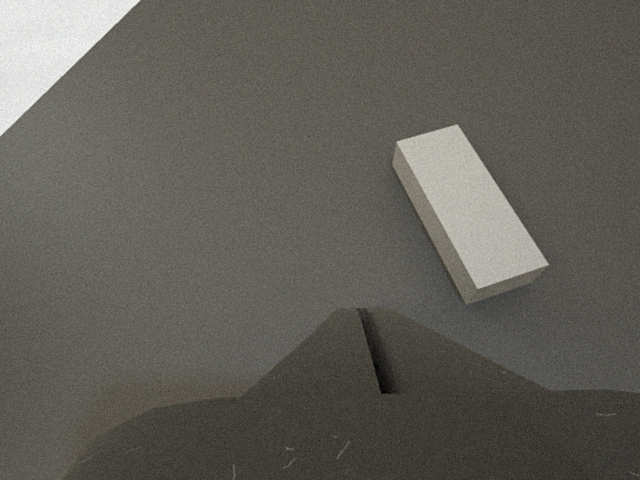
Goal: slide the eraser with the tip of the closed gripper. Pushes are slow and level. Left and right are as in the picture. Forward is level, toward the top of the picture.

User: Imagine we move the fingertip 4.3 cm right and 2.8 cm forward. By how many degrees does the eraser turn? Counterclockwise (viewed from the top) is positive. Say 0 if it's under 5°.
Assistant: 33

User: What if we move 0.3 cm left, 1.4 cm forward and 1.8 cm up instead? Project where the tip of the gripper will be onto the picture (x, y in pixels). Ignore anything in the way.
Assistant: (350, 257)
